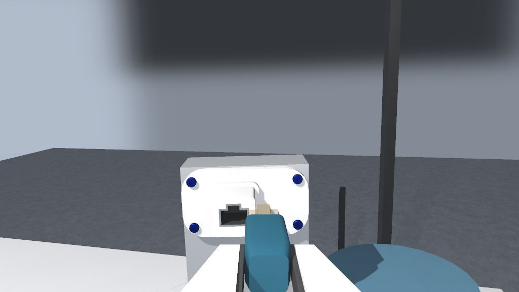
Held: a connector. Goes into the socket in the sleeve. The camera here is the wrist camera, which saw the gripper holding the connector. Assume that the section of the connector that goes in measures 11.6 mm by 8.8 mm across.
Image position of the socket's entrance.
(234, 217)

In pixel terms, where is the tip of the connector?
(263, 217)

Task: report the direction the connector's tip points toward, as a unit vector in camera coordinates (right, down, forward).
[-0.02, -0.18, 0.98]

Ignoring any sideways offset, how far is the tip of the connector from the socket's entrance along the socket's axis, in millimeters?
17.4 mm

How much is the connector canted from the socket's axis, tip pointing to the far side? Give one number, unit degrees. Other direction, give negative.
0

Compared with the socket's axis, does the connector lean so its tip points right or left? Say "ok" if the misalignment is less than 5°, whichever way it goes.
ok

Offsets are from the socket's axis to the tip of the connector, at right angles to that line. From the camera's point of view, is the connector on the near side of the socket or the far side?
The near side.

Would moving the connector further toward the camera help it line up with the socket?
No
